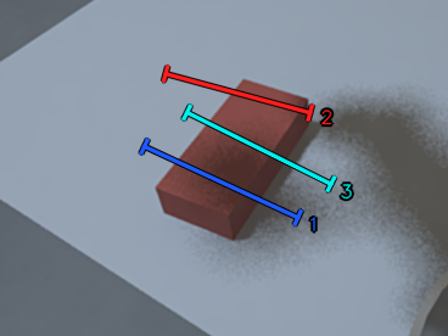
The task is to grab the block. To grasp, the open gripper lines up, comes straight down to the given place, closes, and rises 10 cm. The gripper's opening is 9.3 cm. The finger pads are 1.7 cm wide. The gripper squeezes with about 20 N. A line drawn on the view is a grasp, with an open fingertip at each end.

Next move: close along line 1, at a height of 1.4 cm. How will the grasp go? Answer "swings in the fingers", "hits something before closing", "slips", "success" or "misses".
success
